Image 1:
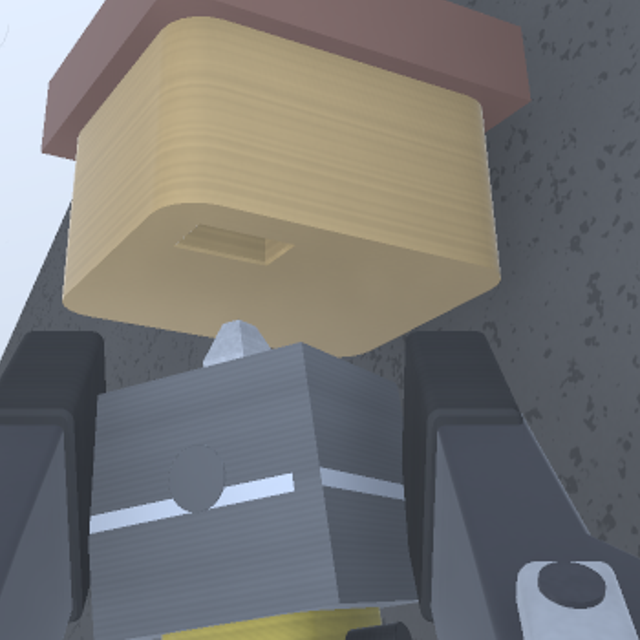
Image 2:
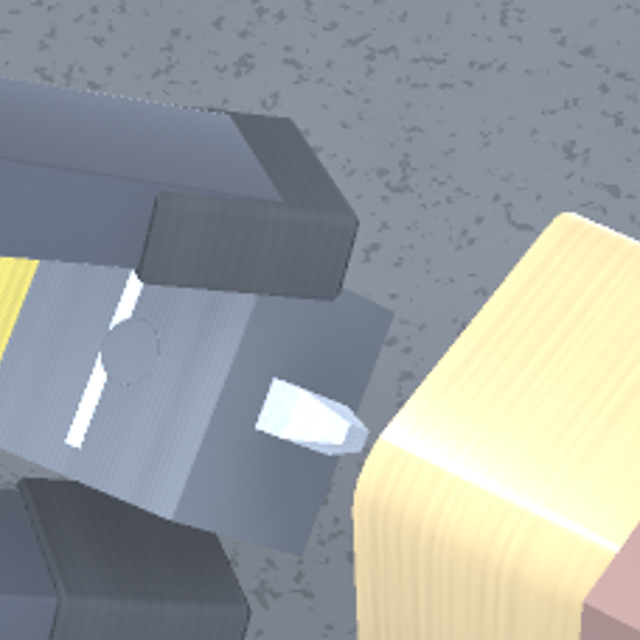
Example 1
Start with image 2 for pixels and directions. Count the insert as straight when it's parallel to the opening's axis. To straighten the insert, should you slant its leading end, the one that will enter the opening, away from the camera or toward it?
away
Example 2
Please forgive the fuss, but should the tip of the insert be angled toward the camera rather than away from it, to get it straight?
No
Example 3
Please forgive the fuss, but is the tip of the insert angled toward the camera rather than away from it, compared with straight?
Yes
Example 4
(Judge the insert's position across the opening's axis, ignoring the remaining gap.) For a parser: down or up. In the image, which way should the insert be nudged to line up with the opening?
down
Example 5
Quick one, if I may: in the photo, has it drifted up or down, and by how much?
Up, 2 mm
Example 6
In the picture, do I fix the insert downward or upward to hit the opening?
Fix it downward in the picture.
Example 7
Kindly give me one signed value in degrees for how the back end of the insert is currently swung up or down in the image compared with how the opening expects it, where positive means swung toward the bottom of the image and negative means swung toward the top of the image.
+5°
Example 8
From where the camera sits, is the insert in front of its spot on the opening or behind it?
behind
